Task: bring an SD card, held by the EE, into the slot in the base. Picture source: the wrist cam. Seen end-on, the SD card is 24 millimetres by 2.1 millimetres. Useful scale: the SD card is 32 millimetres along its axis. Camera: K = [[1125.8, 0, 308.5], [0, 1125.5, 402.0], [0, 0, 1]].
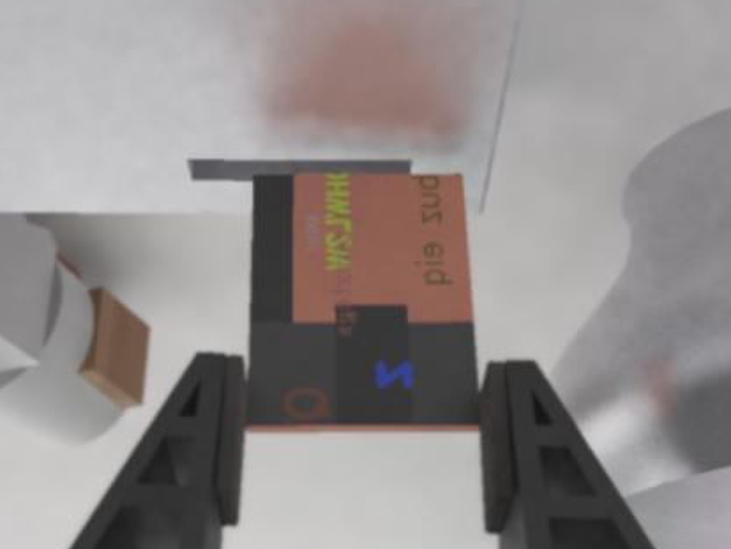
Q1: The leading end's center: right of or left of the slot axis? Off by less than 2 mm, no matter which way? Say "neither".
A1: right
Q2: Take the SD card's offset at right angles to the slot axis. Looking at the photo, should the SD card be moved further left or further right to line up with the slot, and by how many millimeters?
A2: Further left, 6.8 mm
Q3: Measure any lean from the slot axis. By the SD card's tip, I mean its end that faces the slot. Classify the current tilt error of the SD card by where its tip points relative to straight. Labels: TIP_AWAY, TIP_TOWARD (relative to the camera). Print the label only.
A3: TIP_AWAY
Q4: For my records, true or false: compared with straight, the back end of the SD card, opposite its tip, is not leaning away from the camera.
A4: True
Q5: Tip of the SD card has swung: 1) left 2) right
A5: 1
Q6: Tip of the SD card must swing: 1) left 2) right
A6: 2
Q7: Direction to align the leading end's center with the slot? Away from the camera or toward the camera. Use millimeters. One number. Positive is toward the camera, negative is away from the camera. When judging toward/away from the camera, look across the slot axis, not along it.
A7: -2.3
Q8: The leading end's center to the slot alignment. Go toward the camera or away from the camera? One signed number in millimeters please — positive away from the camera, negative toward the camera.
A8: 2.3
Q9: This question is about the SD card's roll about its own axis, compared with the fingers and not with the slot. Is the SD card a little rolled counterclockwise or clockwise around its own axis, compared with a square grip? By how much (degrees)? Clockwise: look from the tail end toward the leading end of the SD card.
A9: 0°
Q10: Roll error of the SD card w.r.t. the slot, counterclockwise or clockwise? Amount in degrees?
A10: clockwise, 1°
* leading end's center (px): [357, 178]
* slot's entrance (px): [299, 170]
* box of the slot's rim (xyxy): [186, 159, 412, 182]
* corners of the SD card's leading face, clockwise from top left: [253, 173], [462, 172], [460, 183], [253, 184]
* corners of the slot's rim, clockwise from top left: [186, 159], [412, 160], [410, 182], [191, 181]
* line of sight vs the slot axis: 55°
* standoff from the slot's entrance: 2.5 mm
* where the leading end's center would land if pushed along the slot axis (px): [357, 160]
